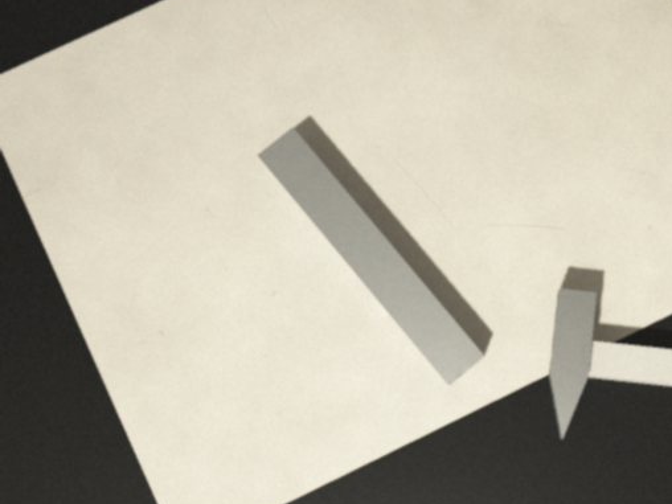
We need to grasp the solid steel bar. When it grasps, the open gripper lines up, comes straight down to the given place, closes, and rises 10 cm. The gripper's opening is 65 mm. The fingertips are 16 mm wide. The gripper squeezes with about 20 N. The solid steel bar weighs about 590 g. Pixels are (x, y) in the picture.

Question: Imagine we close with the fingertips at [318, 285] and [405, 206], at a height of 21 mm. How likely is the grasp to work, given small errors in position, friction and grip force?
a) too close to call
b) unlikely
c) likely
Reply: b
